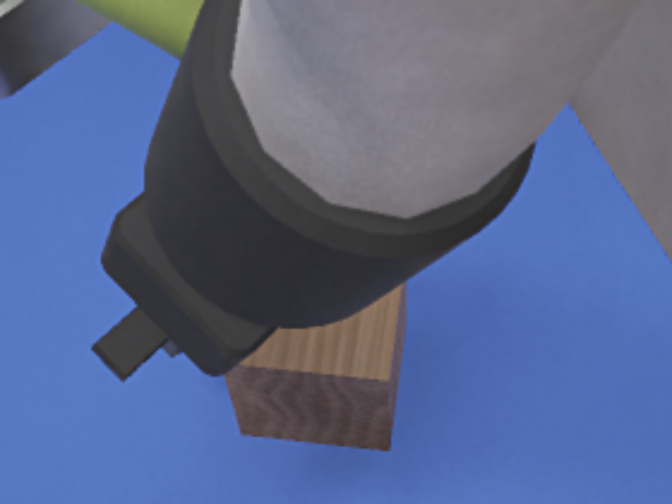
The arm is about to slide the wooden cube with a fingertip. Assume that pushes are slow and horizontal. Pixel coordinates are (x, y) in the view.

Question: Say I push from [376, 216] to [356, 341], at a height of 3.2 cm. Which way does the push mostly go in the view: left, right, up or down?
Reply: down

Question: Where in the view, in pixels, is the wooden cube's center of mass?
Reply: [322, 340]

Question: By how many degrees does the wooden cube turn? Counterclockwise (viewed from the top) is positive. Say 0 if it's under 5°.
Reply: -50
